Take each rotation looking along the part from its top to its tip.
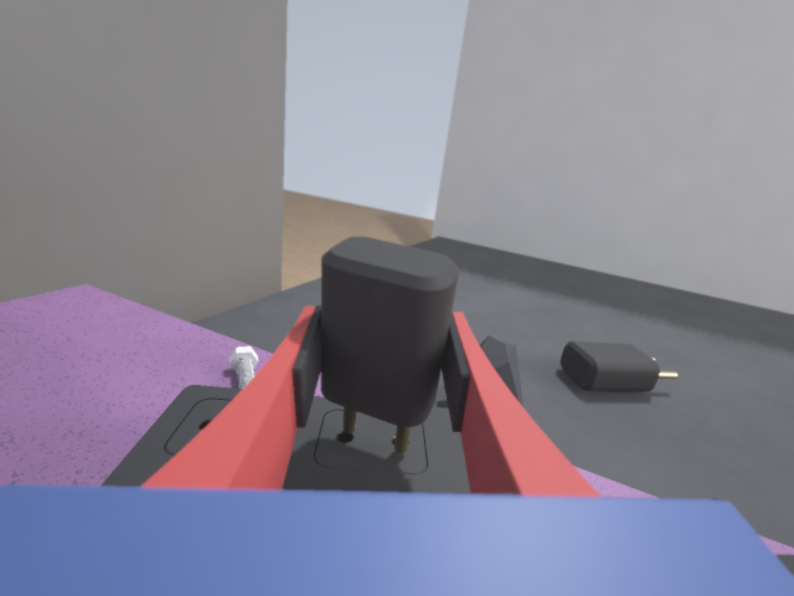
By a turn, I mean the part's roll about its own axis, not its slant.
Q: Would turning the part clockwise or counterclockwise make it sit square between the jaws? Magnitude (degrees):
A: 22 degrees counterclockwise
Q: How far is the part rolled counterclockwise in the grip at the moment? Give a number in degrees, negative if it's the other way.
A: -22
